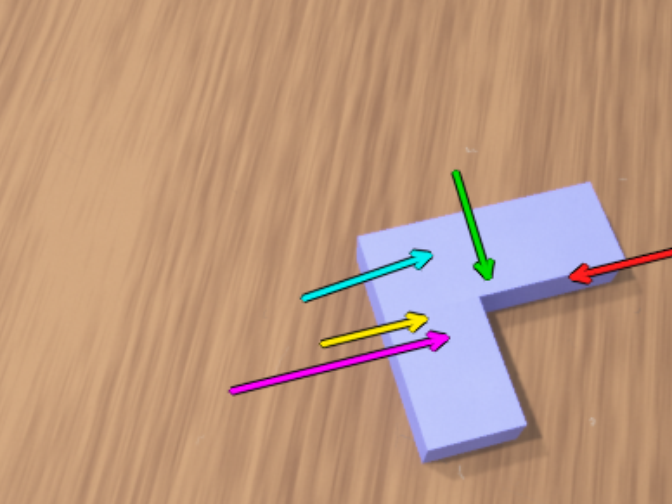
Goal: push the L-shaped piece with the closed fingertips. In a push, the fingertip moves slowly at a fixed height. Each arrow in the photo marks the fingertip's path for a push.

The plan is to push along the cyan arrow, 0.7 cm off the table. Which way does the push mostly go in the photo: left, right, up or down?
right

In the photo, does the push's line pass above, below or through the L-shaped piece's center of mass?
Above it

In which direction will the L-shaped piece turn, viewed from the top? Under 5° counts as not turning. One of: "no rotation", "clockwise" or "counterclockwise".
clockwise
